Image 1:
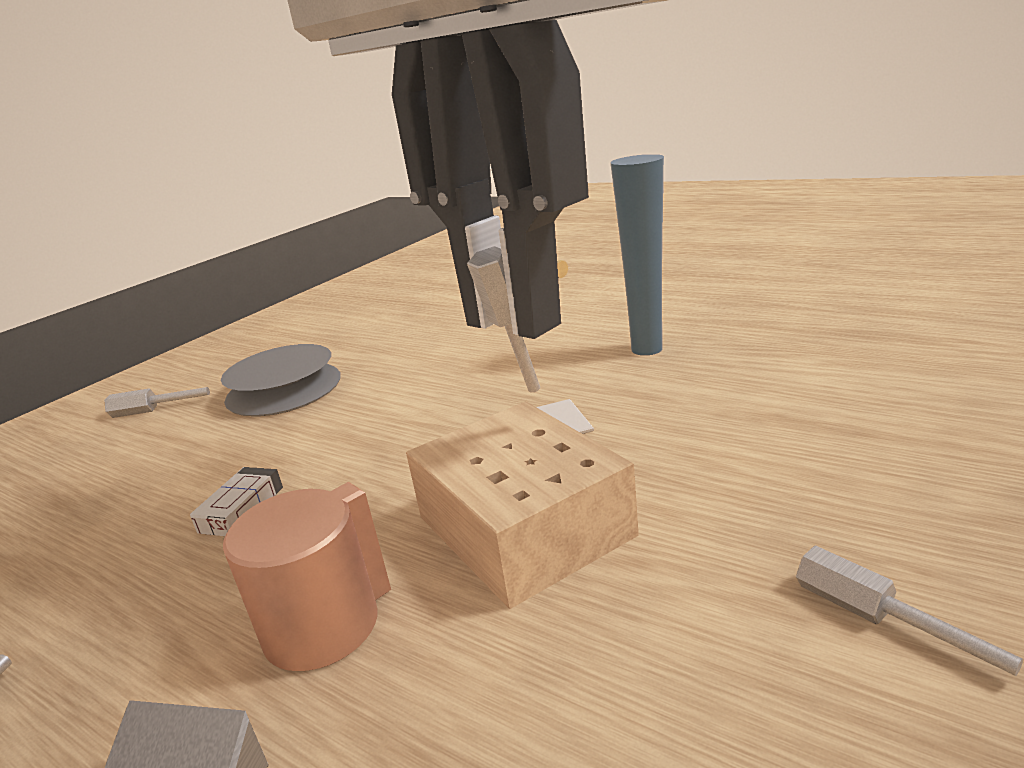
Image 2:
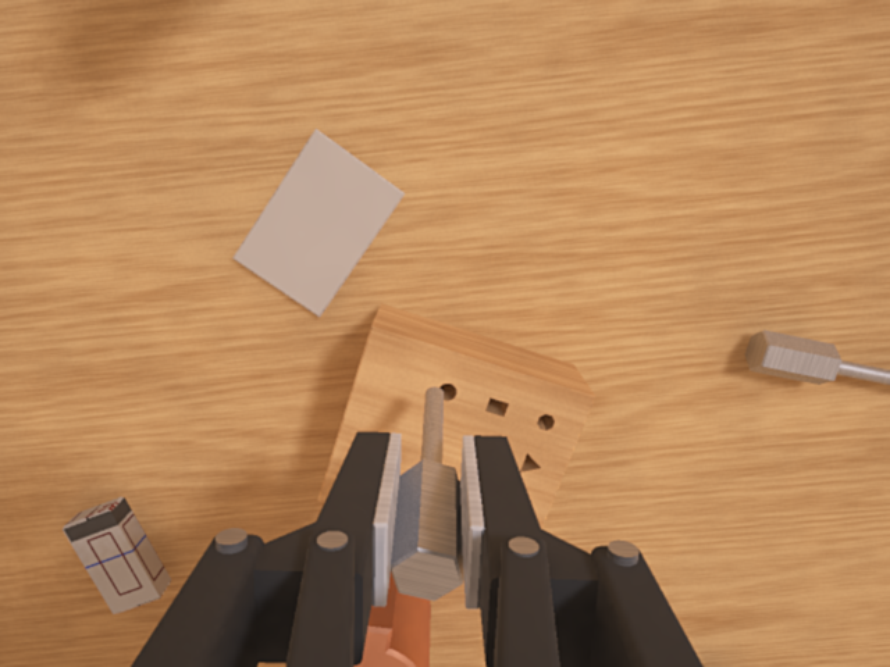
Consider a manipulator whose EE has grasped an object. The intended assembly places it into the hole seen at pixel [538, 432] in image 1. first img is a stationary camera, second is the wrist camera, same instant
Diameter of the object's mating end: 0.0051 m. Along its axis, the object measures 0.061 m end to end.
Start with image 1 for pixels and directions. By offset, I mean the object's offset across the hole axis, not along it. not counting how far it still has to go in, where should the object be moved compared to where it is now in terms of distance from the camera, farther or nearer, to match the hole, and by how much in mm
nearer, 6.4 mm

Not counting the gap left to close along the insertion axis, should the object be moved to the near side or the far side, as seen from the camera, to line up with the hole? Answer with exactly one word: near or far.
near

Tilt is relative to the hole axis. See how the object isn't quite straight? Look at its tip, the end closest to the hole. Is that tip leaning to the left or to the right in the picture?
Right

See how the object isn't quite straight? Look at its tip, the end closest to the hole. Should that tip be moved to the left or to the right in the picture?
Left

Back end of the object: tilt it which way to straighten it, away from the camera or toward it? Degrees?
Away from the camera, 10°
